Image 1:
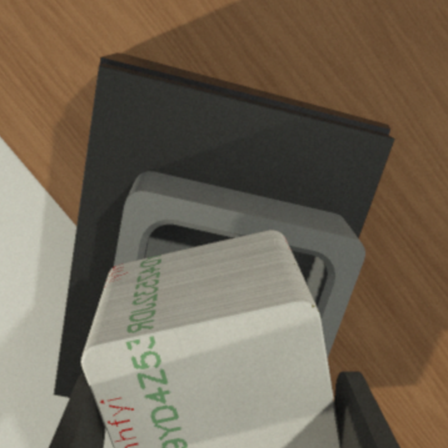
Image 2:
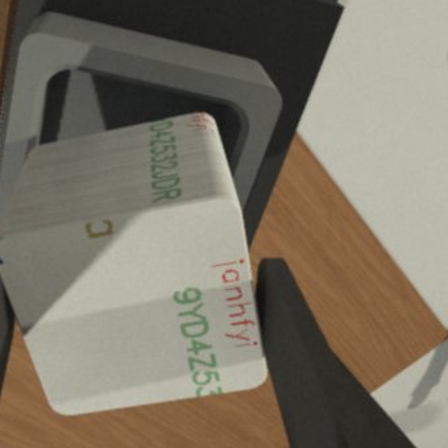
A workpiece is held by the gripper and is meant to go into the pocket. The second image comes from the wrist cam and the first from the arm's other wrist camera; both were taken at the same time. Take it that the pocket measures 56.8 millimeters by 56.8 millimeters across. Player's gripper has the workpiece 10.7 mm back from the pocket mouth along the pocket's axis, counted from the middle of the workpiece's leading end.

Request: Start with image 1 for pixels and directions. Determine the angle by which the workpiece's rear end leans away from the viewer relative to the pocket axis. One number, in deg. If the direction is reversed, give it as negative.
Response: +0.4
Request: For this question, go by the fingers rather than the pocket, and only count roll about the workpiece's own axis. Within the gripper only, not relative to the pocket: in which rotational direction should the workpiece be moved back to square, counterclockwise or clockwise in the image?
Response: Clockwise
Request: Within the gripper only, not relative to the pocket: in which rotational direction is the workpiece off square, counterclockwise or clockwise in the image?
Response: Counterclockwise
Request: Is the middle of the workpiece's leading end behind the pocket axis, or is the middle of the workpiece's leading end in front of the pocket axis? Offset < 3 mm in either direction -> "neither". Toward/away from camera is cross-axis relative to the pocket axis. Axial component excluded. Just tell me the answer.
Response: in front
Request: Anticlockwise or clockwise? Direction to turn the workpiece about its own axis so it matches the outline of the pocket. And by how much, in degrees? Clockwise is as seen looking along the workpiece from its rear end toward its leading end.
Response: 26.1° clockwise
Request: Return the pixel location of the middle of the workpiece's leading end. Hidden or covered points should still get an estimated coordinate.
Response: [213, 326]
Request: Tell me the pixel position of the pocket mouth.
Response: [222, 324]
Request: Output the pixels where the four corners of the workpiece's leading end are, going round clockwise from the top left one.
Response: [104, 267], [283, 226], [310, 379], [152, 412]
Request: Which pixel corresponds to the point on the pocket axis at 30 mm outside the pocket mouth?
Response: [225, 373]
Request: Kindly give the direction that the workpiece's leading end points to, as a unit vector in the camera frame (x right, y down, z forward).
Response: [-0.03, -0.45, 0.89]
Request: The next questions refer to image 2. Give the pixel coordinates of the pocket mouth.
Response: [126, 179]
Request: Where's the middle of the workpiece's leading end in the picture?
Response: [137, 211]
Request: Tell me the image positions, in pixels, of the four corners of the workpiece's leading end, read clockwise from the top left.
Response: [23, 147], [213, 108], [240, 269], [73, 298]
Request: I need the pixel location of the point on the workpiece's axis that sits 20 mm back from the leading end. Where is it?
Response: [136, 249]
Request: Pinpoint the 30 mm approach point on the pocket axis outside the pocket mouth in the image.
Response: [127, 232]
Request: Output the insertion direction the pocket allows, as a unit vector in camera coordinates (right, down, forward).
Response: [0.00, -0.48, 0.88]
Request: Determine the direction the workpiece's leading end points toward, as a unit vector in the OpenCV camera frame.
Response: [0.03, -0.48, 0.88]
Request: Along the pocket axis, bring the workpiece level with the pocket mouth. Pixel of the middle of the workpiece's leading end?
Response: [136, 194]
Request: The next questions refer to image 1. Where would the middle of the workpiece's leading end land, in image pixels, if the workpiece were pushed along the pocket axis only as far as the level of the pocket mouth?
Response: [212, 311]
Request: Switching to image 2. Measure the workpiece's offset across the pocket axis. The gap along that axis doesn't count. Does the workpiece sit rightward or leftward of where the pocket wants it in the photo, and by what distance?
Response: Rightward, 2.8 mm
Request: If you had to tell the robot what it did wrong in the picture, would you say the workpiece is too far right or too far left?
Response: I'd say it's too far right.
